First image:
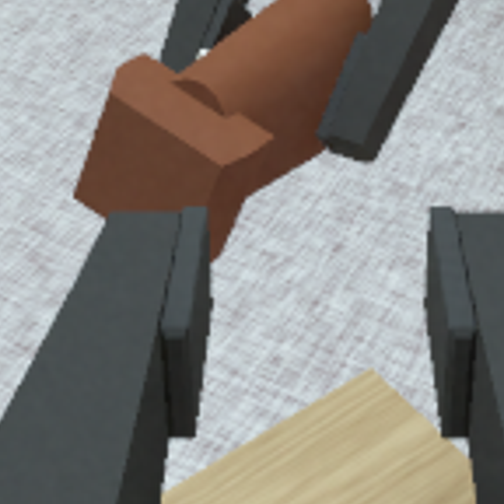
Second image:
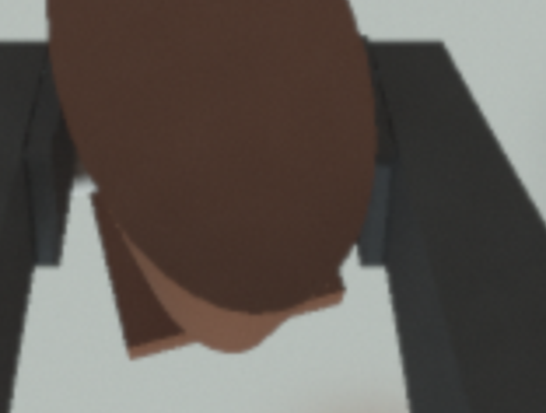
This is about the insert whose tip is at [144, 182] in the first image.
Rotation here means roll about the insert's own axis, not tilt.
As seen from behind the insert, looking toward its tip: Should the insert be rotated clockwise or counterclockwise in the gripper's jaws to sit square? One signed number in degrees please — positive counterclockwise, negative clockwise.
-15
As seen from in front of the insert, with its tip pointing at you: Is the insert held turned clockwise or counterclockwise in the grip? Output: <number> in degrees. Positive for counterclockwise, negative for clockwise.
-15
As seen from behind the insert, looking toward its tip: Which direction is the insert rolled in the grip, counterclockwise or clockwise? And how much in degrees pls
15° counterclockwise
